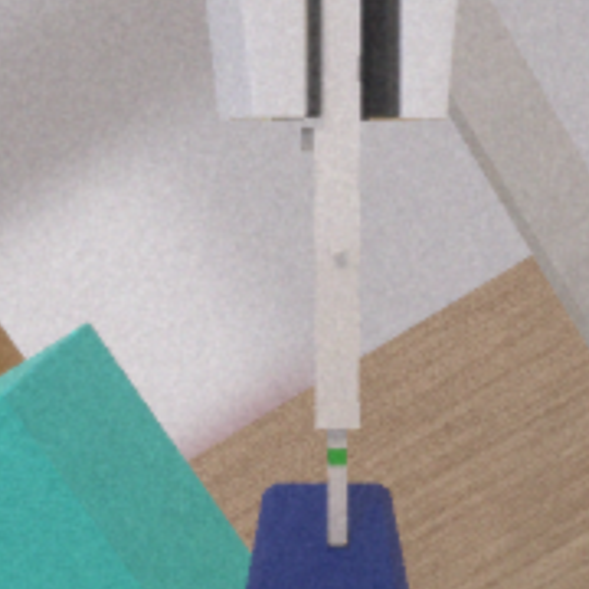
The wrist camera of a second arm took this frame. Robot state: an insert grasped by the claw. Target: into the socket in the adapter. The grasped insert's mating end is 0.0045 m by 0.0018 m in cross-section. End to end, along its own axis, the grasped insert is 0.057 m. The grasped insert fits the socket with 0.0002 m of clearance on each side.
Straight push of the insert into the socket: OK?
Yes. It's lined up and straight, so slide it straight in.

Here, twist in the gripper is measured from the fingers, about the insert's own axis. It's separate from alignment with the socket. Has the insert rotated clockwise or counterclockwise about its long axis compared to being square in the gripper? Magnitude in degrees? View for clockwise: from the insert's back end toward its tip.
Unclear from this view: somewhere between 46 deg clockwise and 11 deg clockwise. I'd look again from closer, or from another side.

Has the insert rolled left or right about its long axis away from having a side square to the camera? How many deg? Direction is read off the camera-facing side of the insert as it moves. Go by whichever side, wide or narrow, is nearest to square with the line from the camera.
Can't tell exactly from this view: somewhere between 15 deg left and 21 deg right. A closer look or another angle would help.
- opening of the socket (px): [337, 538]
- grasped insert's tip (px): [337, 537]
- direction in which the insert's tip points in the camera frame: [0.00, 0.99, 0.14]

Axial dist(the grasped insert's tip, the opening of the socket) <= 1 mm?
yes
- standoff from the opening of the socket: 0.2 mm
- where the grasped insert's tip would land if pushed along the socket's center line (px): [337, 538]
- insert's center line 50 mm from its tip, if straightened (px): [334, 37]
